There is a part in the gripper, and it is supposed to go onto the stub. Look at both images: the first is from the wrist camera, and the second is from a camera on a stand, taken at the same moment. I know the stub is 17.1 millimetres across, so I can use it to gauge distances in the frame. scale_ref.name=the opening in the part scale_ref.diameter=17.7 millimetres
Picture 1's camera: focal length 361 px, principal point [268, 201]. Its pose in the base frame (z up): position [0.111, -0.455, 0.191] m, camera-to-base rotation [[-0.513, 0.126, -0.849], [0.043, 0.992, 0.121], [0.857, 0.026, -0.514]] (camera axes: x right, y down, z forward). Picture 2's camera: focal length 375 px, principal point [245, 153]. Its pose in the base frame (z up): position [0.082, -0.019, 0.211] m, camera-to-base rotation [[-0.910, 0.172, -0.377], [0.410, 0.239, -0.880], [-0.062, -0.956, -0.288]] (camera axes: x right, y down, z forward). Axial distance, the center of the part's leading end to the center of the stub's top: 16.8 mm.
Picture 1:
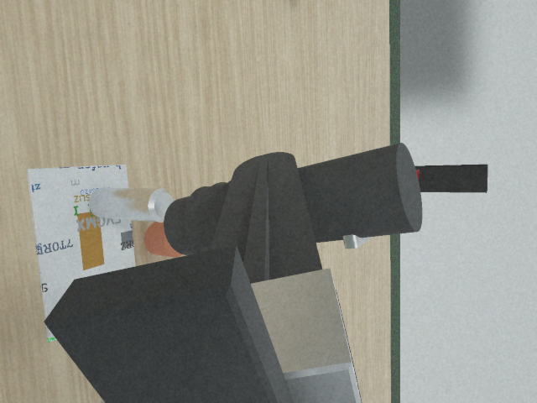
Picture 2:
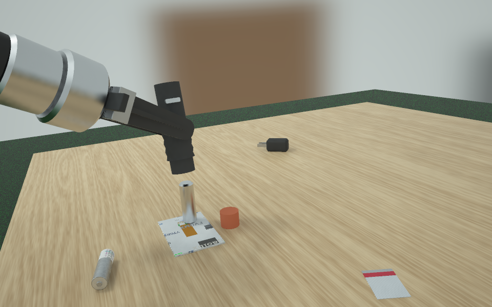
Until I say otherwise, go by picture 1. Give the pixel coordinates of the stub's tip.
[164, 205]
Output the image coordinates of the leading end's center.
[186, 226]
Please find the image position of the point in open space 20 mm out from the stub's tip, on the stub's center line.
[194, 206]
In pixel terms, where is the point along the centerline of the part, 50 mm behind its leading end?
[274, 210]
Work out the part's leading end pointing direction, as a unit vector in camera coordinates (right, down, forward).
[-0.82, 0.16, 0.55]
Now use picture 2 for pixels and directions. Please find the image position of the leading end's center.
[183, 171]
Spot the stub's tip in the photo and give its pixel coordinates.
[185, 182]
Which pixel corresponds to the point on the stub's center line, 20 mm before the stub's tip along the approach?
[183, 166]
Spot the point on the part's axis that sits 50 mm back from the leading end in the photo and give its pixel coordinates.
[175, 129]
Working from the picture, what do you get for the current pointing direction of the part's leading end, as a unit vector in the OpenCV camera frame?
[0.17, 0.98, 0.13]
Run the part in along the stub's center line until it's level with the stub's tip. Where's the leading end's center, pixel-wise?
[185, 185]
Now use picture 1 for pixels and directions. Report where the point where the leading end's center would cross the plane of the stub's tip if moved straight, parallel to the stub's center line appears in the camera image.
[161, 224]
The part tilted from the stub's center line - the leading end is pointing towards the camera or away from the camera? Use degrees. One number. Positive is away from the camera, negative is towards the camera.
4
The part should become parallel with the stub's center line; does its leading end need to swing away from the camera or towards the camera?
towards
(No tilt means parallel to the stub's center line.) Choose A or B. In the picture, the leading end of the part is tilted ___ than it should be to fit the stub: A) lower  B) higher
A
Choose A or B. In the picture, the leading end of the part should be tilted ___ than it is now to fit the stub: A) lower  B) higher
B
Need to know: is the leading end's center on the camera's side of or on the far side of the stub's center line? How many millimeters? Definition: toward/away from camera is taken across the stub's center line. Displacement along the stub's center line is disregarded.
camera's side, 1.3 mm
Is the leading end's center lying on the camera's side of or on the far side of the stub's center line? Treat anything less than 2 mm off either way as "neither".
neither
